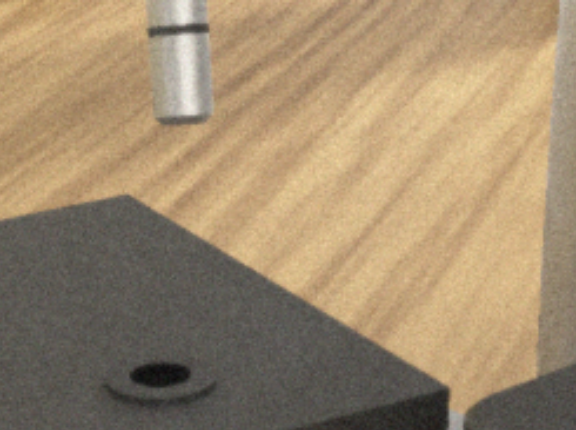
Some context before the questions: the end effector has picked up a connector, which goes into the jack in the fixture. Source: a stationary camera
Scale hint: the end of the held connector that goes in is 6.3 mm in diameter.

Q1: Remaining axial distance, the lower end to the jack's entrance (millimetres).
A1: 29 mm
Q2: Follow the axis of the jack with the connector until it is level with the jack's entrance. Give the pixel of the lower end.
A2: (190, 380)
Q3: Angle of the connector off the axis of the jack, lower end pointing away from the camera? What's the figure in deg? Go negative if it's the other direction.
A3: -17
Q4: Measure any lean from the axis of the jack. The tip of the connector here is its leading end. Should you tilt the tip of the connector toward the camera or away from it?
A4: away
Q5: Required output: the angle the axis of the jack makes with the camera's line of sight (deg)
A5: 66 degrees
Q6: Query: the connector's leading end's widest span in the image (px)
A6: 42 px
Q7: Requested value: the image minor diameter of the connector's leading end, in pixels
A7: 1 px
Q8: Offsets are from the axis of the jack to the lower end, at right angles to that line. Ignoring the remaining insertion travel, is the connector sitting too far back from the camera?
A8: No.
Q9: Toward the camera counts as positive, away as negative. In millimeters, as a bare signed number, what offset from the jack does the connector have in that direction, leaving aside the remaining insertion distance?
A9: 2
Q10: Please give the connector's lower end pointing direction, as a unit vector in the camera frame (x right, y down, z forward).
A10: [0.07, 0.97, 0.22]
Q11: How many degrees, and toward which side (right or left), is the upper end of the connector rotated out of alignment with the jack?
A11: 2° to the left
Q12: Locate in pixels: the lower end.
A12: (184, 124)
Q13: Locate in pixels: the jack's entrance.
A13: (160, 375)
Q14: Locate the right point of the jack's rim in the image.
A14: (191, 374)
